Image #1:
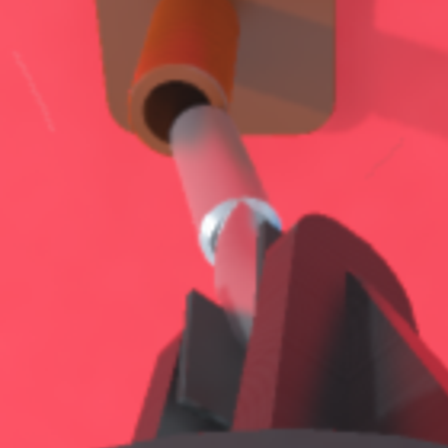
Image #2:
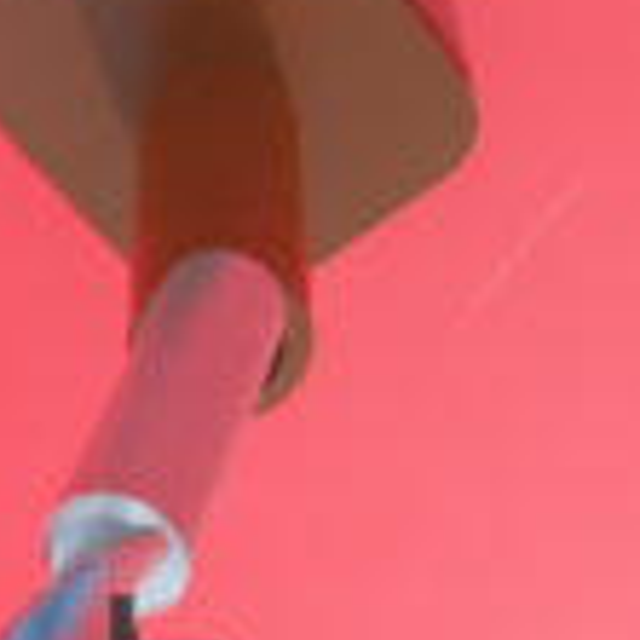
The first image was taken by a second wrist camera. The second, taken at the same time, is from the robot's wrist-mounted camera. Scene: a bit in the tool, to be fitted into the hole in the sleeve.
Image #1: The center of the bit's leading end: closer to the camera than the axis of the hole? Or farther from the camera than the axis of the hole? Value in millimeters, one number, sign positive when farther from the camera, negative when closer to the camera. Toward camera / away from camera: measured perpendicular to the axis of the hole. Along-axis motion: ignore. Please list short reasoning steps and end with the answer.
Image #1: leading end at (203, 136), hole at (178, 113)
Image #2: leading end at (224, 304), hole at (220, 350)
Let g be the gap along the axis, d the offset away from image #1's camera, and s the offset to the right in image #1
s ≈ 4.2 mm
In image #1 it looks 2.4 mm out along the axis: 0.43 g + 0.9 d - 0.03 s = 2.4
In image #2 it looks -3.4 mm out along the axis: 0.55 g - 0.35 d - 0.76 s = -3.4
Solving: g = 1.1 mm, d = 2.3 mm
Answer: 2.3
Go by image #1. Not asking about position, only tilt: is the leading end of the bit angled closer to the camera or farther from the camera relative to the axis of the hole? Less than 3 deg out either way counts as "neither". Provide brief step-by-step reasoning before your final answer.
Leading end at (203, 136)
30 mm back along its center line: (234, 218)
If it were straight, that would be at (186, 244)
The difference has a component of 31.7 px closer to the camera
At about 7.12 px/mm, that's 31.7 / 7.12 = 4.5 mm
Its tail end leans asin(4.5 / 30) = 9° that way, so its leading end points farther from the camera
Answer: Farther
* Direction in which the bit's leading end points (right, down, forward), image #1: [-0.18, -0.48, 0.86]
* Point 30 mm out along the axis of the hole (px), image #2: (222, 598)
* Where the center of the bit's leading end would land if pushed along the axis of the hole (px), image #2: (224, 297)
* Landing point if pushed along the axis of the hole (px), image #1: (204, 133)
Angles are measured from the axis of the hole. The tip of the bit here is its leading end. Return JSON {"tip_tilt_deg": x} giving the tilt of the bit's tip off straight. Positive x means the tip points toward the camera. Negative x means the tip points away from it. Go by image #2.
{"tip_tilt_deg": -5}
